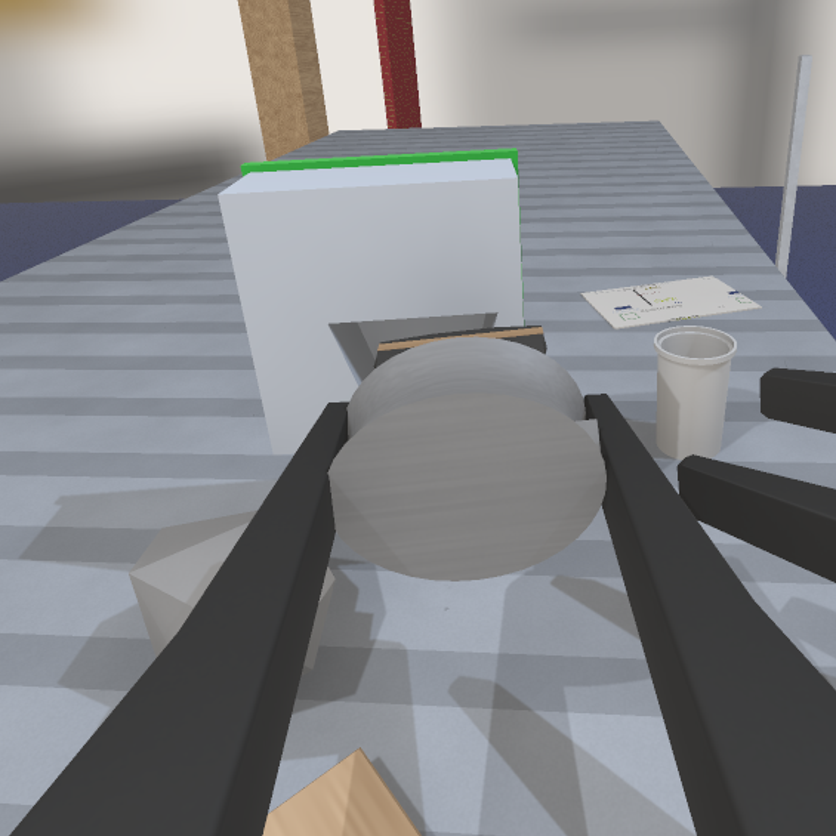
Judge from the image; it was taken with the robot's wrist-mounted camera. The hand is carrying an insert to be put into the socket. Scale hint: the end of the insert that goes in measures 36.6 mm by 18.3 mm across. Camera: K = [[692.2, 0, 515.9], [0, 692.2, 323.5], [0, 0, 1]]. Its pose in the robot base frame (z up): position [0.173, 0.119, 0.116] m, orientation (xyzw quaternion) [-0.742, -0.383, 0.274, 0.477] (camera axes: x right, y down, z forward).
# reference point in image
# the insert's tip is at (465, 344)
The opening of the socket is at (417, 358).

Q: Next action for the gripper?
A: Turn the insert 2° clockwise, as seen from its tail end. Shift the insert 12 mm left and 5 mm farther from the camera. Then guide it straight in.
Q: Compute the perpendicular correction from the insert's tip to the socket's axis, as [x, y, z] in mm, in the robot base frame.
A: [-6.0, -10.5, -3.0]
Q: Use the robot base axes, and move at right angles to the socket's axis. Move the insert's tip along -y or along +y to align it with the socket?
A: -y
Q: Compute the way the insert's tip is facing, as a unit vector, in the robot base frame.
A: [-0.87, 0.49, 0.00]
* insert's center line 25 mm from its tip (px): (465, 393)
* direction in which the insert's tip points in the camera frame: [-0.07, -0.39, 0.92]
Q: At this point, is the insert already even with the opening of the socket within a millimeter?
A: yes
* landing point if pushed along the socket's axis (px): (465, 344)
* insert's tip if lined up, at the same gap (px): (417, 358)
